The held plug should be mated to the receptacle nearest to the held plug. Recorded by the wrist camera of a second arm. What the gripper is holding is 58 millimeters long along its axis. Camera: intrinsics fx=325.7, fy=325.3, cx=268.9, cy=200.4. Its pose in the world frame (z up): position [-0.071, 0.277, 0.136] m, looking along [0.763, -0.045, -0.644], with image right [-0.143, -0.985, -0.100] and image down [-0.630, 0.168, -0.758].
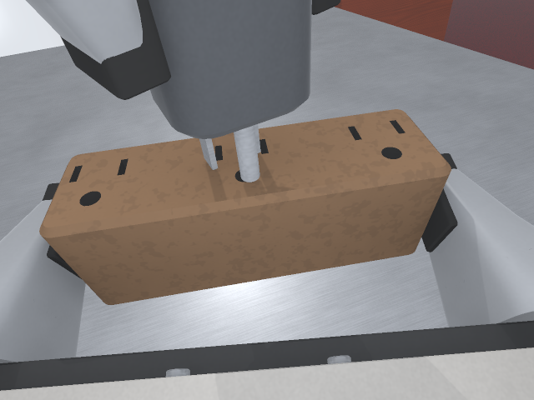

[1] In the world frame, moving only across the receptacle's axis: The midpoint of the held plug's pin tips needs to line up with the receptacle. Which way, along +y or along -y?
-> -y
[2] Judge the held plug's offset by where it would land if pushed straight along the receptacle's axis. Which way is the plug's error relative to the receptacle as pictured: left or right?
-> Left
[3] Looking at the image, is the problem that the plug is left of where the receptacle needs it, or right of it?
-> It's left of it.
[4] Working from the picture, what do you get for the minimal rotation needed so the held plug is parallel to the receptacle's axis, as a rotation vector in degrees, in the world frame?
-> [0, -3, 0]
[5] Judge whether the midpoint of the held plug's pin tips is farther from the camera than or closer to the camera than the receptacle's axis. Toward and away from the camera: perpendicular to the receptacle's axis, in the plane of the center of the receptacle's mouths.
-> Closer
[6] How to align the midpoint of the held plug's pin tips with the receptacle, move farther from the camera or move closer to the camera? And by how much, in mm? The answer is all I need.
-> Farther, 3 mm
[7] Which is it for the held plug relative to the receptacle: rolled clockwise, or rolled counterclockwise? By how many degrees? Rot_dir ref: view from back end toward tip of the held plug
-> Counterclockwise, 21°
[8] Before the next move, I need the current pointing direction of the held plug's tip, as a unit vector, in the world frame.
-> [0.06, 0.02, -1.00]
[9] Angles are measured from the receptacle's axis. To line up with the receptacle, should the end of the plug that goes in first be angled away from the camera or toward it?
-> away
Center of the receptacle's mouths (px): (242, 160)
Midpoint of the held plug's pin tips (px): (240, 165)
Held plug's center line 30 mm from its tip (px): (221, 46)
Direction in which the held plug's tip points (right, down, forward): [0.07, 0.72, 0.69]
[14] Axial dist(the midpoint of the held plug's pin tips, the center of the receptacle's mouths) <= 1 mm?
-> Yes
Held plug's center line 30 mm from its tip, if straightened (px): (221, 49)
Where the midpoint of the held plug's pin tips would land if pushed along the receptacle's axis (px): (241, 167)
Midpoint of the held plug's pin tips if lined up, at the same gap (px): (242, 159)
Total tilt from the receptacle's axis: 3°
